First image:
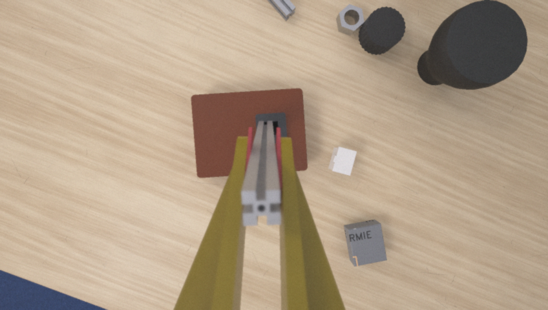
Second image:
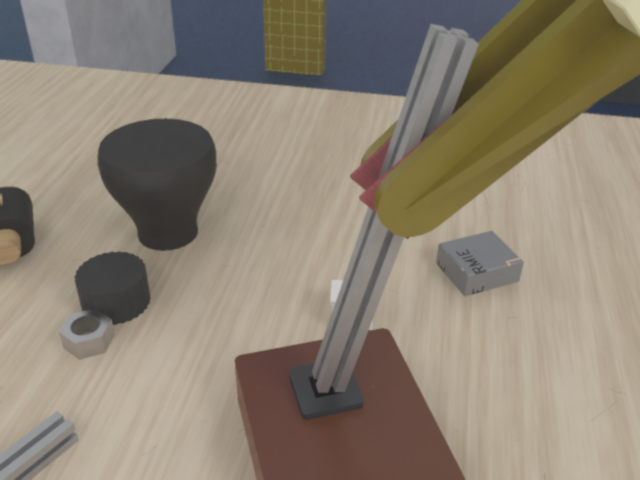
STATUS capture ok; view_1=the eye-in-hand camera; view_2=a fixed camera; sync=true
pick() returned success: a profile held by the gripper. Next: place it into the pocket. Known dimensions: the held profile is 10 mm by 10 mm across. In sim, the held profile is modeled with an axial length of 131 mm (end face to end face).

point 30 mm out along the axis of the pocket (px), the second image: [327, 325]
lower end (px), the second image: [328, 381]

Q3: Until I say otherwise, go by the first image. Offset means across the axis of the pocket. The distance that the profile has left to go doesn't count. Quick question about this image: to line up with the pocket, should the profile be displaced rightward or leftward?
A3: It should be displaced rightward.

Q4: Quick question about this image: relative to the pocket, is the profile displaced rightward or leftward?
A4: It's displaced leftward.
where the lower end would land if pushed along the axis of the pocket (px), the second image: [327, 393]

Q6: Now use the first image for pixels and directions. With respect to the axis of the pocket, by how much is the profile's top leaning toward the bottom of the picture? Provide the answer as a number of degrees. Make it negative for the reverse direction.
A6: 14

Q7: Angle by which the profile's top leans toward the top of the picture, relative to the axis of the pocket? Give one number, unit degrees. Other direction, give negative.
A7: -14
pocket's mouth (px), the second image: [325, 384]
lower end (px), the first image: [265, 127]

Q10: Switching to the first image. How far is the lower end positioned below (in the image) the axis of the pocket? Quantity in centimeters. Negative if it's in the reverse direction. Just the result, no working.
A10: -0.01
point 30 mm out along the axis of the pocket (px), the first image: [272, 125]
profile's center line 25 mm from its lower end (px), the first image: [265, 133]
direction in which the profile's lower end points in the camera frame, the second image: [-0.25, 0.81, 0.53]
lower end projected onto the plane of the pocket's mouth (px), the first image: [265, 128]
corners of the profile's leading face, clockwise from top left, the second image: [312, 371], [337, 371], [344, 392], [318, 392]
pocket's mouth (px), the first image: [271, 128]

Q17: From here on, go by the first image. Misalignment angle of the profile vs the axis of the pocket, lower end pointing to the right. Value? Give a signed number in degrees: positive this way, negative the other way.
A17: 0
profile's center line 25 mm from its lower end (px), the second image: [346, 330]

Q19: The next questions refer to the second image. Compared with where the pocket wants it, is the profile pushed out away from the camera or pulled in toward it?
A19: Pulled in

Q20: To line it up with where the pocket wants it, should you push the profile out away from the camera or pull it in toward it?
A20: Push out
